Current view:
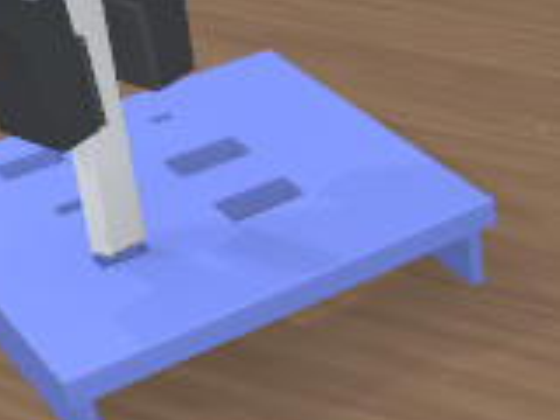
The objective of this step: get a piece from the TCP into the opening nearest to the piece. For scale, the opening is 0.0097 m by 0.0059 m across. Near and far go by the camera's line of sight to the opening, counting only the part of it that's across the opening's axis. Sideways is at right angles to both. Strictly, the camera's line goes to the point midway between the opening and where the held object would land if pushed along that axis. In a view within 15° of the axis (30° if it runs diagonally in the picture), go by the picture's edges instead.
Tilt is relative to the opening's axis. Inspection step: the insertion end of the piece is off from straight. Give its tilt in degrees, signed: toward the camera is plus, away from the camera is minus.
8°
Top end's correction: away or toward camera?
toward
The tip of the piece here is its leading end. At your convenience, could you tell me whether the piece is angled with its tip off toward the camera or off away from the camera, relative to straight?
Toward
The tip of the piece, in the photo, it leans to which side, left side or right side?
left
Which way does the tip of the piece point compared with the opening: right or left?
Left
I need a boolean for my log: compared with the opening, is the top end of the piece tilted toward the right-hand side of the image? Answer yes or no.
yes
